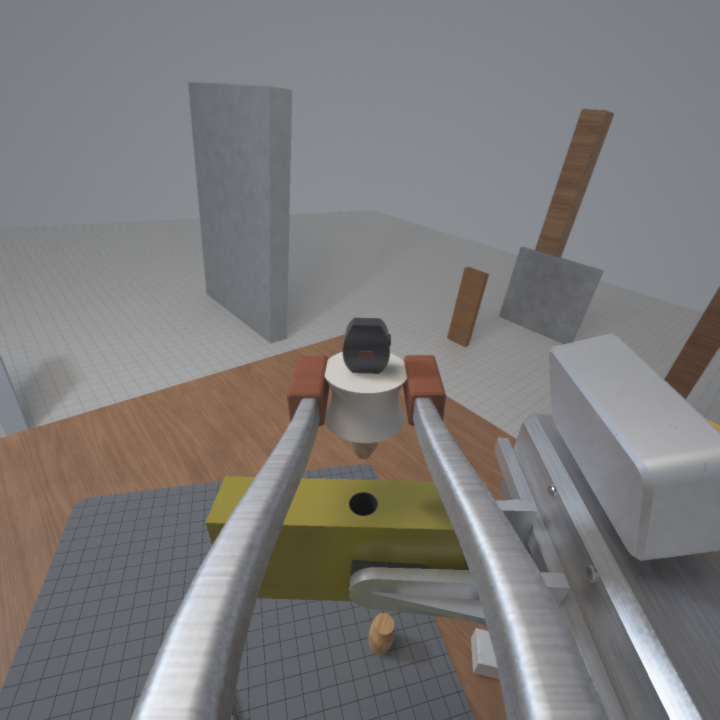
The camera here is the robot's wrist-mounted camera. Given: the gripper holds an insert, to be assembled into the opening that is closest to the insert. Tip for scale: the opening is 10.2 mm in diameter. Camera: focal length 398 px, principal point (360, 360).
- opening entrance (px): (363, 503)
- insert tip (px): (363, 455)
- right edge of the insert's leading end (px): (369, 455)
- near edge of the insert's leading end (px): (363, 459)
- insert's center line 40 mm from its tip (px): (366, 348)

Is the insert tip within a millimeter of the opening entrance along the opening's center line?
no
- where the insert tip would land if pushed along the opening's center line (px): (363, 495)
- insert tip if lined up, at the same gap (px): (363, 462)

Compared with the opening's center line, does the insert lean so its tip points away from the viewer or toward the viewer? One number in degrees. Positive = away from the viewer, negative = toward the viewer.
-1

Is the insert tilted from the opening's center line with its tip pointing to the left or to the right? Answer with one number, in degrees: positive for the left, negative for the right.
1

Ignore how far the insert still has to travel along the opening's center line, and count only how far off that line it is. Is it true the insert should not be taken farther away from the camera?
Yes

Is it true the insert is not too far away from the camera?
No
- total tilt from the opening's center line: 2°
